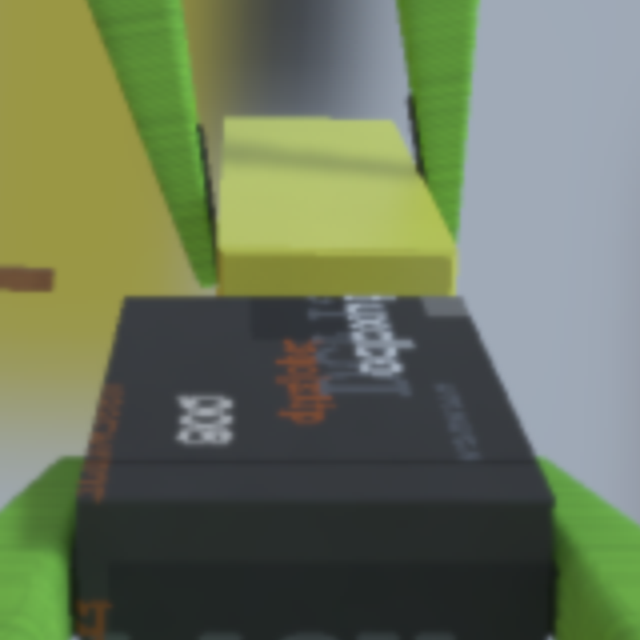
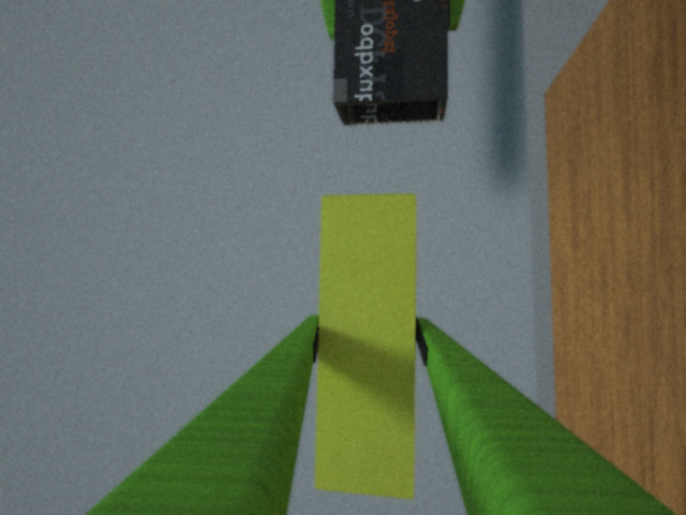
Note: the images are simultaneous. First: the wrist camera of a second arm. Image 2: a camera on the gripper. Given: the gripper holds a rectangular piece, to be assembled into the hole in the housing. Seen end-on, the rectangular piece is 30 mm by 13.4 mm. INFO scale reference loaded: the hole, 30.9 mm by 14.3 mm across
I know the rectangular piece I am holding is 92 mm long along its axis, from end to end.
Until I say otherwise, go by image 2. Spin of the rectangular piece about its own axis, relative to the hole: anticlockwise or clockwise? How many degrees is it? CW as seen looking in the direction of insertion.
anticlockwise, 0.9°
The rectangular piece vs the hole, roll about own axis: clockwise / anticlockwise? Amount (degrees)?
anticlockwise, 0.9°
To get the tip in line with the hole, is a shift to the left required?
no
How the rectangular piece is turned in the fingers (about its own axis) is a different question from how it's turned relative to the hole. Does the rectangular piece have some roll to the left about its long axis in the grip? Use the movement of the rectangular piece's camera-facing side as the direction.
yes
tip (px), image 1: (336, 301)
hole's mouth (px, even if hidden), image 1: (292, 380)
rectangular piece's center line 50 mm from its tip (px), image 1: (318, 208)
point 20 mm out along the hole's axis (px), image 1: (286, 324)
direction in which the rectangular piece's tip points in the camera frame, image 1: [0.00, 0.23, -0.97]
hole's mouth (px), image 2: (391, 112)
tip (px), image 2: (370, 198)
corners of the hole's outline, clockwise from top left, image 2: (342, 106), (439, 101), (437, 119), (348, 123)
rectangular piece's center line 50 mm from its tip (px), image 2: (368, 351)
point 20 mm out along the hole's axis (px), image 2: (390, 171)
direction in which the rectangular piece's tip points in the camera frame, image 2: [0.02, -1.00, 0.08]
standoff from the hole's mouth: 29 mm
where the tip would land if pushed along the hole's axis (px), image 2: (371, 113)
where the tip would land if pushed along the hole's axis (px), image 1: (352, 377)
